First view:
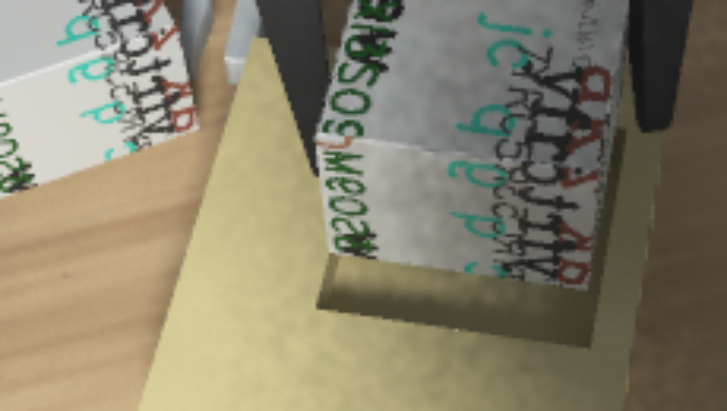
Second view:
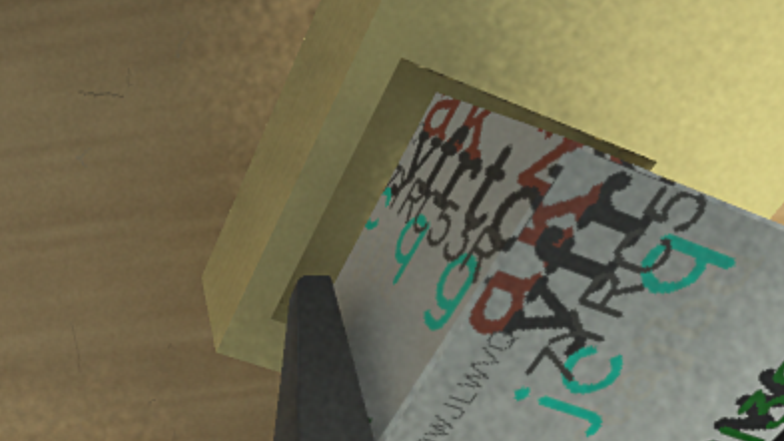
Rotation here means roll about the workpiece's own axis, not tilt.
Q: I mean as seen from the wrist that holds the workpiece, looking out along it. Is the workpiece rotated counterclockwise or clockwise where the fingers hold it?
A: Clockwise
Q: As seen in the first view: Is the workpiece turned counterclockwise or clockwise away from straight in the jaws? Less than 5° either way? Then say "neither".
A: Clockwise
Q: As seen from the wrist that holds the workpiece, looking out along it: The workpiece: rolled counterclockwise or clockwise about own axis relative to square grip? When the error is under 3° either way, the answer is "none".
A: Clockwise
